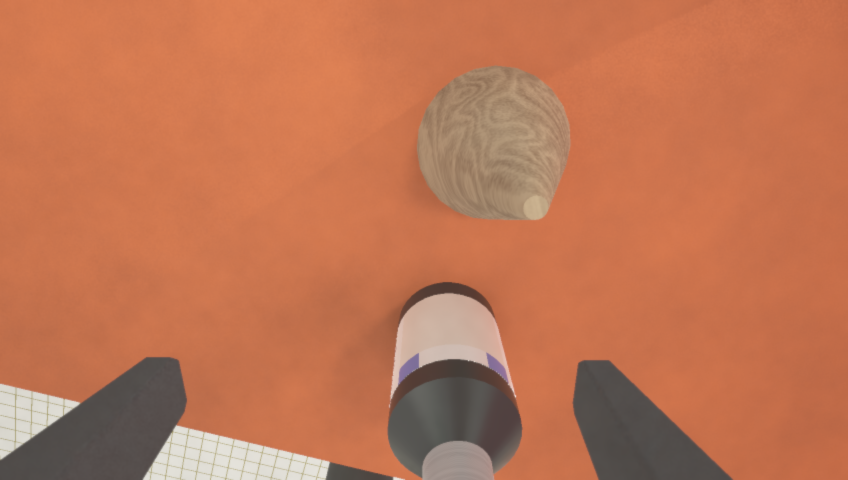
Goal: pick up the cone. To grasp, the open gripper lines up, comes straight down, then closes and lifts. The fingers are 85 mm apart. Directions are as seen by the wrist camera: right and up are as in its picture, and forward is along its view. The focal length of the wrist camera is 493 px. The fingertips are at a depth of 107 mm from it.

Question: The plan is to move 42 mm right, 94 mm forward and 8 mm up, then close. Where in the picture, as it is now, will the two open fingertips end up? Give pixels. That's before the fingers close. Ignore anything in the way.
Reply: (399, 295) and (608, 296)

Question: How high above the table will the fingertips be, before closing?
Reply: 83 mm

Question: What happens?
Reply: The fingers miss it, and close on air.
